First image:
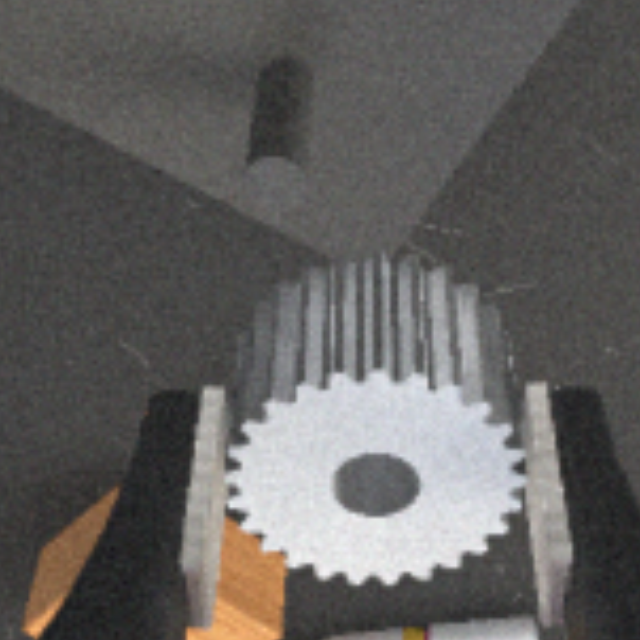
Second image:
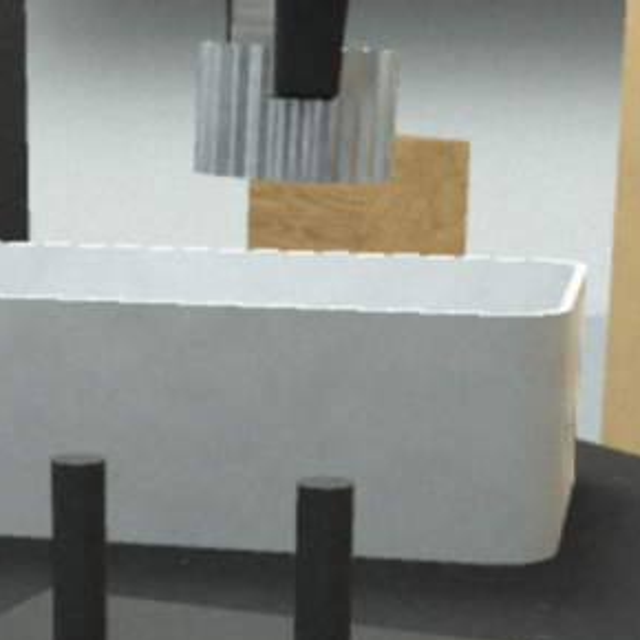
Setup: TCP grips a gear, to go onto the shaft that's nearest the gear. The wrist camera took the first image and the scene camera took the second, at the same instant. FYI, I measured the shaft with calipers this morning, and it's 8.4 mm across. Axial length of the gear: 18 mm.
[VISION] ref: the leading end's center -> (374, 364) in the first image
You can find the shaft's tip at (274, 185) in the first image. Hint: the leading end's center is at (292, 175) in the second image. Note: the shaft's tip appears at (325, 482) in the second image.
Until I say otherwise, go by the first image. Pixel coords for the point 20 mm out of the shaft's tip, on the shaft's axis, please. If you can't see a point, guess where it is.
(265, 270)
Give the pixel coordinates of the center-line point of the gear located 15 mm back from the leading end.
(375, 463)
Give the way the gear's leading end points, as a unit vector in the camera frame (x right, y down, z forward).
[-0.02, -0.69, 0.73]
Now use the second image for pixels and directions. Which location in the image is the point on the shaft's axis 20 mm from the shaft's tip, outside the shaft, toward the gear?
(328, 344)
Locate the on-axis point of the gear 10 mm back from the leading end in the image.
(296, 104)
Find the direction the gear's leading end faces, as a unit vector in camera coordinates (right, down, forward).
[-0.05, 0.96, 0.27]
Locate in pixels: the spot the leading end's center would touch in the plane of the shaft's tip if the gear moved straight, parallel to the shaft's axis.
(287, 464)
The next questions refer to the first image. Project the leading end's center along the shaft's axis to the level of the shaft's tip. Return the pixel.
(374, 163)
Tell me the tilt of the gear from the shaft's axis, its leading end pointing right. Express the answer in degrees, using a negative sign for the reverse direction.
0
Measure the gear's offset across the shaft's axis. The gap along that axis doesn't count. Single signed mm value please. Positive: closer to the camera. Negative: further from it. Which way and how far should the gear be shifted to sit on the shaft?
-4.2
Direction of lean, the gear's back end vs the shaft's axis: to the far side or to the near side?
far side
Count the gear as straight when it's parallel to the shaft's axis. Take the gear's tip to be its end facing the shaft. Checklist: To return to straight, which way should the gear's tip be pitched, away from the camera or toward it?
The tip should be pitched 2° away from the camera.
